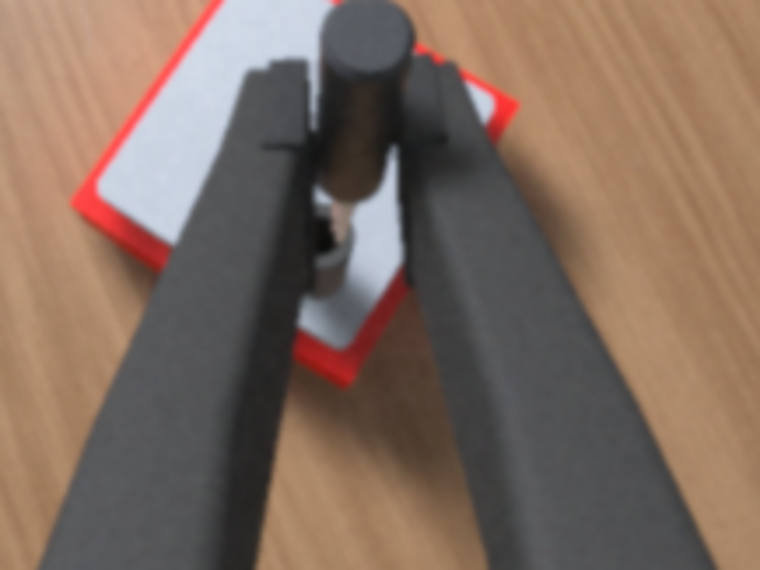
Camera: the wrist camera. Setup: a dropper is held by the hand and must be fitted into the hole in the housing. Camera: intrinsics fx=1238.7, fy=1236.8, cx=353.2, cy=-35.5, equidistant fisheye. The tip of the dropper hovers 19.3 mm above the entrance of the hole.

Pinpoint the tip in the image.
[339, 239]

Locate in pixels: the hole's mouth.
[320, 235]

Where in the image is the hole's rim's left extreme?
[299, 235]

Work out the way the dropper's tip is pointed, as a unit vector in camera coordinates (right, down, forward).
[-0.05, 0.46, 0.89]

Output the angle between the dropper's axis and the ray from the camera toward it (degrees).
14.7

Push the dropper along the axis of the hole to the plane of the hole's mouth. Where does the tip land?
[336, 256]

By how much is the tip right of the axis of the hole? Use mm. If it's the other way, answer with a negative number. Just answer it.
3.1

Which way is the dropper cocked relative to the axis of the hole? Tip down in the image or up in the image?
Down

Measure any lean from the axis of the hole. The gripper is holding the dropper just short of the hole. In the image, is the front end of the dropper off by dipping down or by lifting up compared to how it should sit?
down

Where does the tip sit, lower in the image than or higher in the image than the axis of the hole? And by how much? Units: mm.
4.1 mm lower

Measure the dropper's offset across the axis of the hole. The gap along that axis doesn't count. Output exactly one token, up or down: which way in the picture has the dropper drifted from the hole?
down

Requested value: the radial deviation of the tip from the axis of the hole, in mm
5.2
